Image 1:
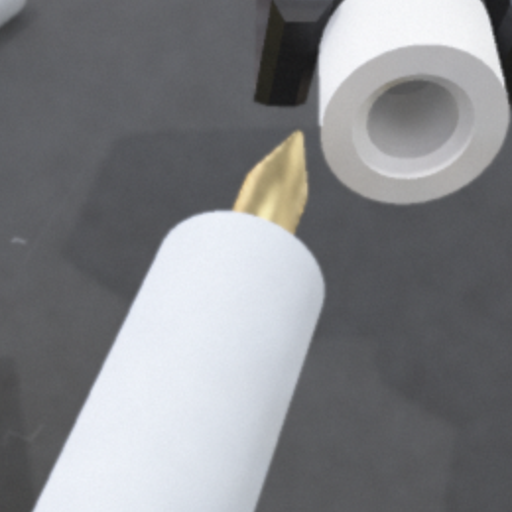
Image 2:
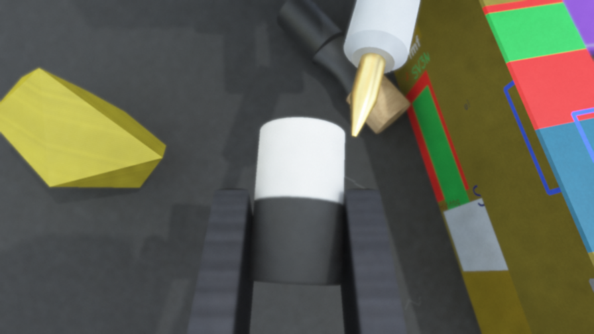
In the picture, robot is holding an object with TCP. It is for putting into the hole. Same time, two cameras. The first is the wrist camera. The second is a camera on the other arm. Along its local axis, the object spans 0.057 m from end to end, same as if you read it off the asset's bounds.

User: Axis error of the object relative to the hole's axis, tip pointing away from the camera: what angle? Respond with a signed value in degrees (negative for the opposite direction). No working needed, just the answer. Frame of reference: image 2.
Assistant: -4
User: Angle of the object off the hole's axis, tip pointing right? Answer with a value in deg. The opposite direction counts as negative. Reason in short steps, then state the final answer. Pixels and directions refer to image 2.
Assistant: Tip at [353, 136]
20 mm back along its center line: [377, 43]
If it were straight, that would be at [355, 35]
The difference has a component of 23.3 px right
At about 5.38 px/mm, that's 23.3 / 5.38 = 4.3 mm
Its back end leans asin(4.3 / 20) = 12° that way, so its tip points left
Answer: -12
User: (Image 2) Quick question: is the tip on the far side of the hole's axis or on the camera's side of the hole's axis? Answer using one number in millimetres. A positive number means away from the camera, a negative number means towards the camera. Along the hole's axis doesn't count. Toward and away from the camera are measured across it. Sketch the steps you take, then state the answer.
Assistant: Image 2: tip at [353, 136], hole at [302, 134]
Image 1: tip at [298, 135], hole at [413, 128]
Let g be the gap along the axis, d the offset away from image 2's camera, and s the offset to the right in image 2
s ≈ 8.8 mm
In image 2 it looks 0.1 mm out along the axis: 0.94 g - 0.35 d + 0.03 s = 0.1
In image 1 it looks -1.2 mm out along the axis: 0.54 g + 0.78 d - 0.31 s = -1.2
Solving: g = 0.4 mm, d = 1.7 mm
Answer: +1.7
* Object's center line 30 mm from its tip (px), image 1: [188, 406]
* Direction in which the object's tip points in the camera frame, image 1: [0.34, -0.74, 0.58]
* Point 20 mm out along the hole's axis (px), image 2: [307, 32]
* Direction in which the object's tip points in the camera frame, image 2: [-0.27, 0.91, -0.31]
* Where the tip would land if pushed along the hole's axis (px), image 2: [353, 138]
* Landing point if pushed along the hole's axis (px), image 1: [298, 132]
